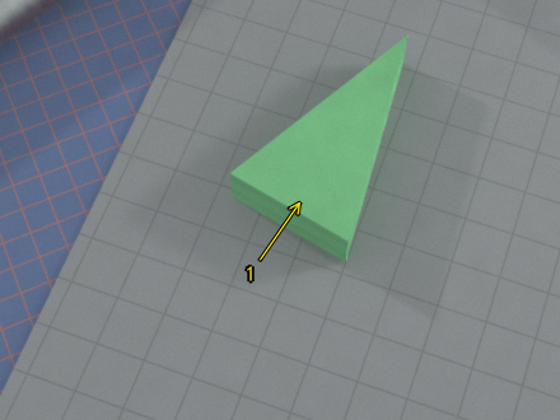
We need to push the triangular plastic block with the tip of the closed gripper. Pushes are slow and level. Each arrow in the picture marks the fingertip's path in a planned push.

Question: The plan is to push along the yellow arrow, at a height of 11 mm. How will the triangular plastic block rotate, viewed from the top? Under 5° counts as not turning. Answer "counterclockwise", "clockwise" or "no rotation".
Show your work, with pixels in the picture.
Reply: The push goes from (260, 259) to (299, 203).
In the picture, it goes mostly up.
The center of mass is at (329, 159).
The push's line passes through the center of mass.
Pushing up, through the center of mass, slides it with almost no turn.
Answer: no rotation
